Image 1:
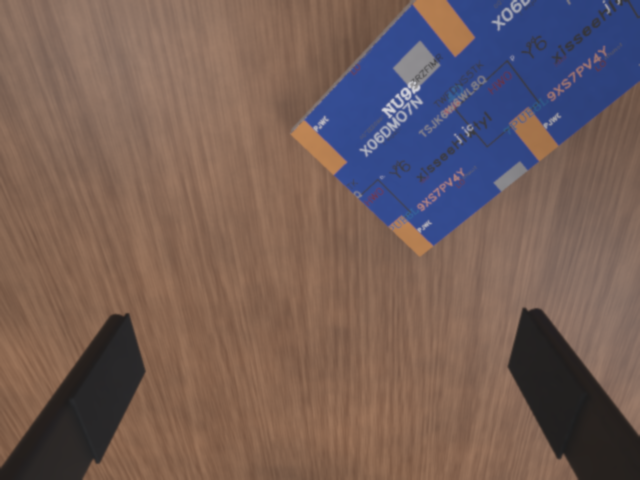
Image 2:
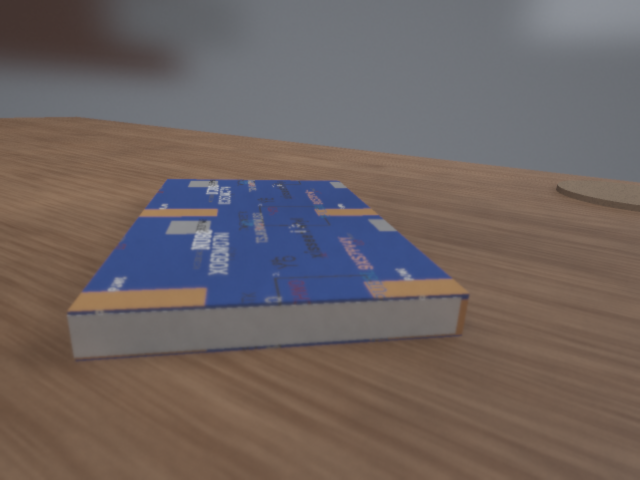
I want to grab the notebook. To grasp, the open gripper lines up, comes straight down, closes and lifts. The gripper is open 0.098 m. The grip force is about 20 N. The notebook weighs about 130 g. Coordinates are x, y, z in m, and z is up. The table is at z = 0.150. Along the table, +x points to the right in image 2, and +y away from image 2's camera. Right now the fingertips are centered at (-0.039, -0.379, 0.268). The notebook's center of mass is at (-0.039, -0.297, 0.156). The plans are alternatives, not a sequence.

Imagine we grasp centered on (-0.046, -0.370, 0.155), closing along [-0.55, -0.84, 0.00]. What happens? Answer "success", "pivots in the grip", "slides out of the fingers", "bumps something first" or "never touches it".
bumps something first

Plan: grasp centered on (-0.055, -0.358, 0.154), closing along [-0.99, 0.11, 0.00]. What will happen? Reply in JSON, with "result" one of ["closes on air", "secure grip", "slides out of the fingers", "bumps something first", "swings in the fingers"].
{"result": "bumps something first"}

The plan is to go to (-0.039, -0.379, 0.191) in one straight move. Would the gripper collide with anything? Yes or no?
No

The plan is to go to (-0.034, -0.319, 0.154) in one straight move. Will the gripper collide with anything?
Yes.
